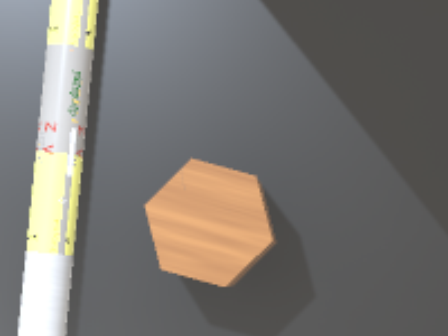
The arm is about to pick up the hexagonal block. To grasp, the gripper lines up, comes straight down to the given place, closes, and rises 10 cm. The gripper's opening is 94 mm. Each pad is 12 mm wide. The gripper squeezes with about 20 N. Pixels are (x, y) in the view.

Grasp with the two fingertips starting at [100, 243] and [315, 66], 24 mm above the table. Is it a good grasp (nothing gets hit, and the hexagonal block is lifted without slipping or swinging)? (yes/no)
no
